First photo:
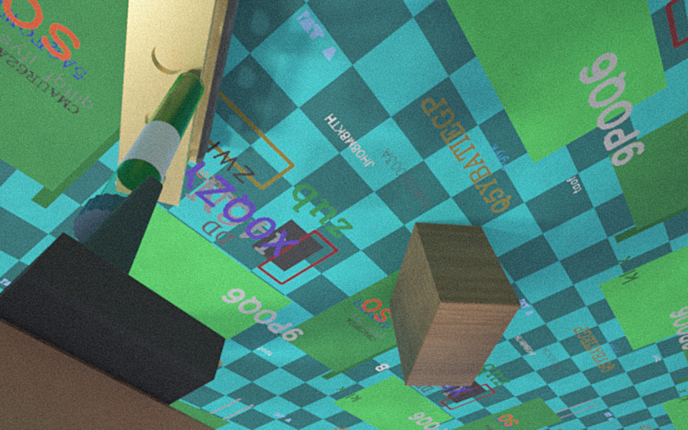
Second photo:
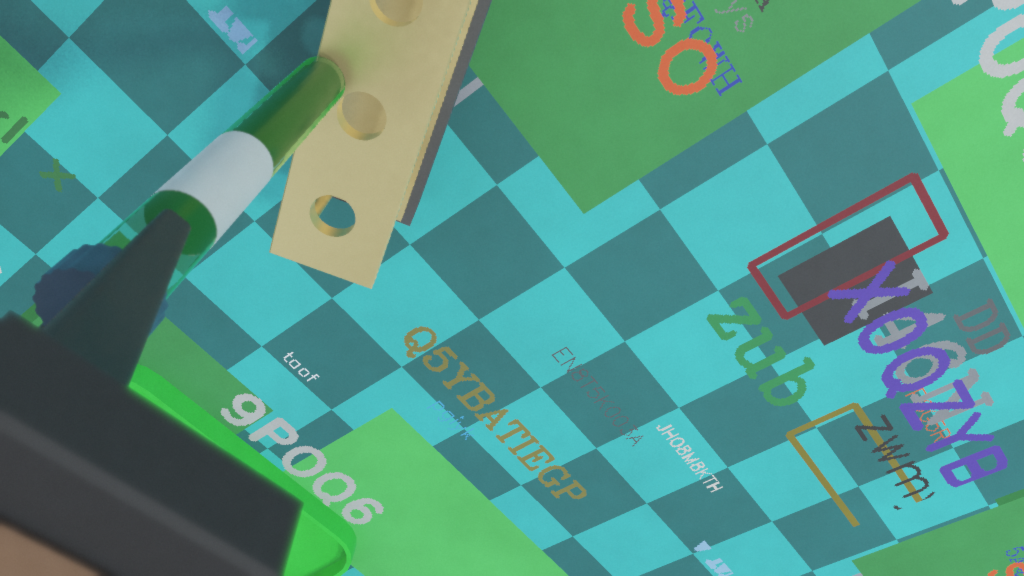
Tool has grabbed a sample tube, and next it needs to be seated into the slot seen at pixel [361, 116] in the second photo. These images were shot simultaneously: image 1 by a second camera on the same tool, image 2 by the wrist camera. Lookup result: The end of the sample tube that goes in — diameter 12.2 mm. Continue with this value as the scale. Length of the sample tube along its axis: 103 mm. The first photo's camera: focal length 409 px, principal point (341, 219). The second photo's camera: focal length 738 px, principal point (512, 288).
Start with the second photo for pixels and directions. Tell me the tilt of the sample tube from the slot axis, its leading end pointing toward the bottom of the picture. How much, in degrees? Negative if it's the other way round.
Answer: -1.5
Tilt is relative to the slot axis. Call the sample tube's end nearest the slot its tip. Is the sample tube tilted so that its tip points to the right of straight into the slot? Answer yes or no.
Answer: yes
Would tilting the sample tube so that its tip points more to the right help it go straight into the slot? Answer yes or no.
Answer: no
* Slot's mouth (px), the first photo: (167, 59)
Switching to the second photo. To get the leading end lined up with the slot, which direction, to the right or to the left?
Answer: Right
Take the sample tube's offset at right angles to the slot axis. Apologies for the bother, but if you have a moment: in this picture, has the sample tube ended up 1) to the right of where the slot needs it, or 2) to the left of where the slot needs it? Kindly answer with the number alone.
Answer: 2
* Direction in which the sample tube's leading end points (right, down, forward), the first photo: [-0.09, -0.61, 0.79]
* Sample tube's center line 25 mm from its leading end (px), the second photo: (288, 114)
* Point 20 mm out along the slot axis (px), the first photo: (154, 76)
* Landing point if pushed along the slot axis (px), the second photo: (326, 76)
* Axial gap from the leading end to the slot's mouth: 3 mm
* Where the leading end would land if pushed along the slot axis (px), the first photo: (192, 82)
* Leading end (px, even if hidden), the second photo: (322, 79)
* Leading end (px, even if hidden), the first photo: (190, 85)
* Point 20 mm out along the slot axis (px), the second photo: (341, 143)
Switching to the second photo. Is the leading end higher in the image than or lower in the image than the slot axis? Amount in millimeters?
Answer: Higher, 10 mm
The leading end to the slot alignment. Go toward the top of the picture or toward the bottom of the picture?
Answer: Down
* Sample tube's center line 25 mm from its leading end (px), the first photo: (178, 107)
